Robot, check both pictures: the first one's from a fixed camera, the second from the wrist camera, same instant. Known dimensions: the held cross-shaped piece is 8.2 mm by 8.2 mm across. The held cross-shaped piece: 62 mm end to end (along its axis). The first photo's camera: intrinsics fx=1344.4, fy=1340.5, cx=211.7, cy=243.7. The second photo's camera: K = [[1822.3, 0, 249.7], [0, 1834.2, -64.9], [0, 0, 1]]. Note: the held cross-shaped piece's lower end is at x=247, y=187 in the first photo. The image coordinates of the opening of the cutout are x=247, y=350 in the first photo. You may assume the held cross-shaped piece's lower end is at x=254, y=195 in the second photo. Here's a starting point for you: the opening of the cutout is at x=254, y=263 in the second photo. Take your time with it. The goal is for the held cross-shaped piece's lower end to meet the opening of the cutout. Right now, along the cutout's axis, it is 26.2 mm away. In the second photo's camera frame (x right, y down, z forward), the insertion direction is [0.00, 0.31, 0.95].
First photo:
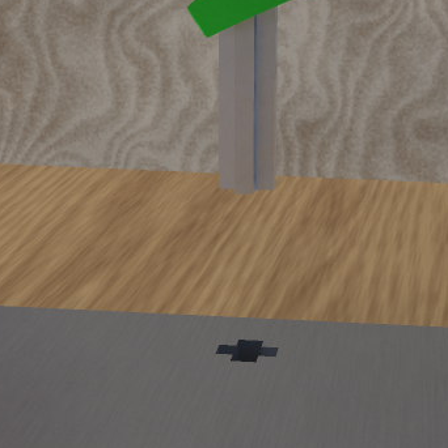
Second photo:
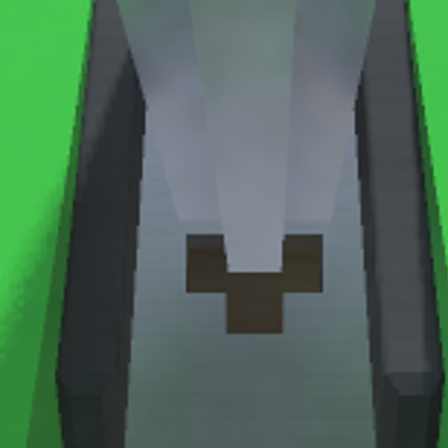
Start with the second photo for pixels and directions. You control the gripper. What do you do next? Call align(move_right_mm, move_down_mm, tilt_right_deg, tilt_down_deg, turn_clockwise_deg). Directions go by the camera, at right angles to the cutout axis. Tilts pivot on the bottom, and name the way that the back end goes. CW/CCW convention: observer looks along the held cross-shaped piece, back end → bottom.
align(0.0, 0.0, 1, 0, 0)
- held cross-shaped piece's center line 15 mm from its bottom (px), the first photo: x=247, y=87
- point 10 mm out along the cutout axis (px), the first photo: x=247, y=289
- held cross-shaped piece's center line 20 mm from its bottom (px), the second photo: x=252, y=115
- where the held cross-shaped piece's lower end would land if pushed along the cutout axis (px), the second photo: x=254, y=263
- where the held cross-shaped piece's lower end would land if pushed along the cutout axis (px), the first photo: x=247, y=350
